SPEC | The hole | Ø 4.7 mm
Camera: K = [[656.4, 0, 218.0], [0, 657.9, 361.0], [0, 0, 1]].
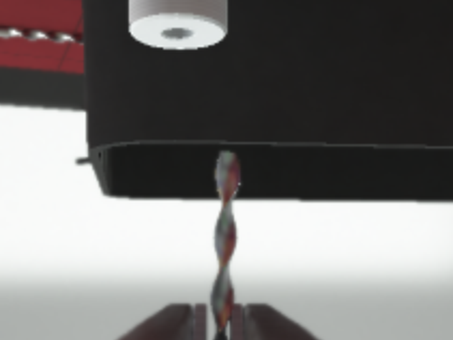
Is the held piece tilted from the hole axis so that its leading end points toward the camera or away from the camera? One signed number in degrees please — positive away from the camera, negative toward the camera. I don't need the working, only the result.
2
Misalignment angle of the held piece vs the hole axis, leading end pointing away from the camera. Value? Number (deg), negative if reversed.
2
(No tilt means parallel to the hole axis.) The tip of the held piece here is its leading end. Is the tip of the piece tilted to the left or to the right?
The tip is tilted to the right.
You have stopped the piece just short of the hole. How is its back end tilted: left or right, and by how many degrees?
Left, 3°
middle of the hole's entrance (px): [178, 34]
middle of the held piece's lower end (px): [229, 153]
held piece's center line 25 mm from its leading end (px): [221, 323]
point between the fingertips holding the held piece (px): [218, 338]
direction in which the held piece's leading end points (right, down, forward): [0.05, -0.99, -0.11]
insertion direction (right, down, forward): [0.00, -0.99, -0.15]
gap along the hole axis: 16.5 mm
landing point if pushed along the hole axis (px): [229, 34]
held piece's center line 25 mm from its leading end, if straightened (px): [229, 322]
